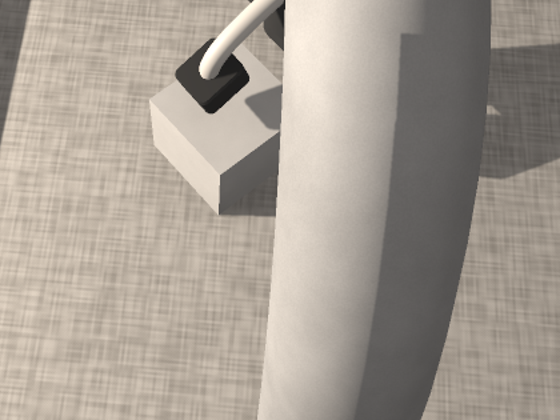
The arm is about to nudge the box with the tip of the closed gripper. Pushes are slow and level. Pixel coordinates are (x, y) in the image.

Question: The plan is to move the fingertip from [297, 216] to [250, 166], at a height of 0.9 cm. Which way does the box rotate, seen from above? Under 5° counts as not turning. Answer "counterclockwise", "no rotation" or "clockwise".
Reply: no rotation
